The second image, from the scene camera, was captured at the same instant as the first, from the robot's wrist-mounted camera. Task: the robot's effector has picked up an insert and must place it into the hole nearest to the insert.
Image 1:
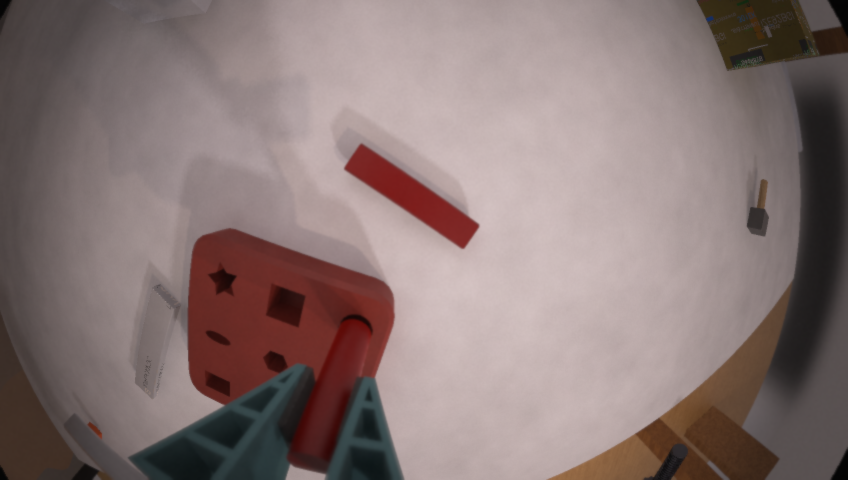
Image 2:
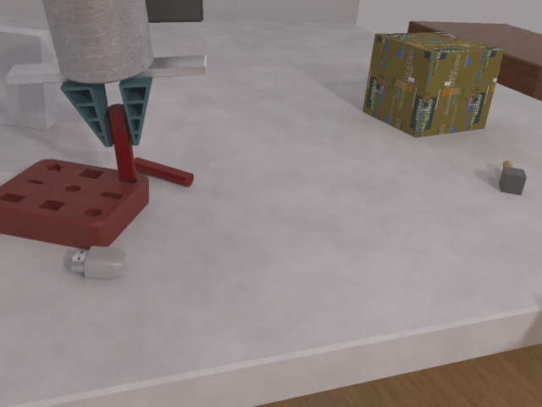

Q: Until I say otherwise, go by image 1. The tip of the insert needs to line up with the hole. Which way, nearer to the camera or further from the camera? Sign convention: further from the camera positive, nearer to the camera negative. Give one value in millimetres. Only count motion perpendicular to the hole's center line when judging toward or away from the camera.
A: 0.0
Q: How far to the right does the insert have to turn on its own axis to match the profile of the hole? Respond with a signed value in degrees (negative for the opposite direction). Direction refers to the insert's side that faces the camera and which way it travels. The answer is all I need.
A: 14.3
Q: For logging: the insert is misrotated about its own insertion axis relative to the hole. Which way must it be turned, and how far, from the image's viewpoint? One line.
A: clockwise 14.3 degrees
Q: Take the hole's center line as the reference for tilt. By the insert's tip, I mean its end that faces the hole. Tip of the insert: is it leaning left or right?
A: Right.
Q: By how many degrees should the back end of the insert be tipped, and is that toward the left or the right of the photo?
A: 3.3°, toward the right.
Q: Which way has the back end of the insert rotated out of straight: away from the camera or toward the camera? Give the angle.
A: Away from the camera, 10.3°
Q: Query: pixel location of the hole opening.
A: (355, 329)
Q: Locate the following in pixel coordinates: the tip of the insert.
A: (354, 333)
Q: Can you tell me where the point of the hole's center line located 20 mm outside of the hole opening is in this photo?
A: (348, 360)
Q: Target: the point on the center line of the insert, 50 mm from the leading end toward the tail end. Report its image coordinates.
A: (313, 459)
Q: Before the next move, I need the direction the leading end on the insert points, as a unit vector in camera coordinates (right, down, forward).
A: [0.02, -0.33, 0.94]
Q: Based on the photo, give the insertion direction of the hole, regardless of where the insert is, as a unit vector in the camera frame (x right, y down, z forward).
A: [-0.09, -0.18, 0.98]
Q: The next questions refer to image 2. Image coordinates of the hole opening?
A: (127, 180)
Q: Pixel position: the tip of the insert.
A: (127, 176)
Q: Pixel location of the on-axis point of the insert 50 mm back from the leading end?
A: (117, 110)
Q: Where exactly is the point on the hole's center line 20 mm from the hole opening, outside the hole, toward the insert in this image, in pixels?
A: (127, 152)
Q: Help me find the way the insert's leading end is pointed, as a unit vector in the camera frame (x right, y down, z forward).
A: [-0.01, 0.81, 0.58]
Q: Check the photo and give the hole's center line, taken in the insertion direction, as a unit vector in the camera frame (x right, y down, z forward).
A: [-0.09, 0.90, 0.43]
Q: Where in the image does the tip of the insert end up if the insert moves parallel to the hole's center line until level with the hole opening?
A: (127, 180)
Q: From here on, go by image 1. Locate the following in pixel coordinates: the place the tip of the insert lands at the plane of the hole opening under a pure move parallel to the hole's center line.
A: (355, 329)
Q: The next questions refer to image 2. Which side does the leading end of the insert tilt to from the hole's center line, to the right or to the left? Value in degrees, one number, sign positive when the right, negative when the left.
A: 6.8
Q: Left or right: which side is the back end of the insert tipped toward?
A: Left
